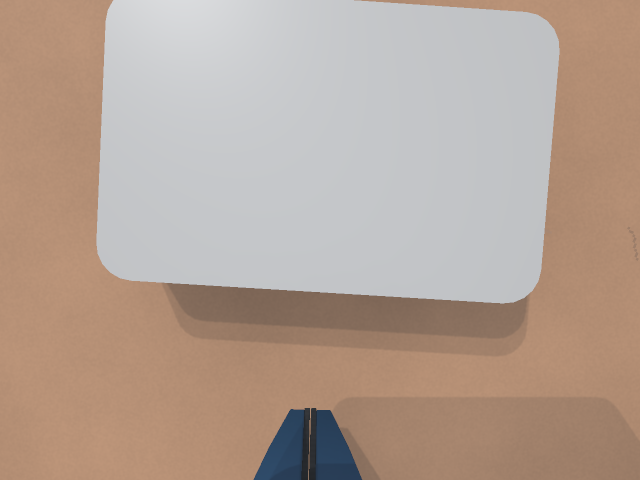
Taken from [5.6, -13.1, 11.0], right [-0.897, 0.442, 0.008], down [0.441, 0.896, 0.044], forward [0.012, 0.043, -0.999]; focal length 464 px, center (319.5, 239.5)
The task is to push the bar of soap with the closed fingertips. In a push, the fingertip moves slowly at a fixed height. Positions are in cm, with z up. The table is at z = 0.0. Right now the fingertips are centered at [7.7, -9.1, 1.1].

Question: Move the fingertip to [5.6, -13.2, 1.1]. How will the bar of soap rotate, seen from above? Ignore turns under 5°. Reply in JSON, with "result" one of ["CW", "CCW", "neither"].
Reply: {"result": "neither"}
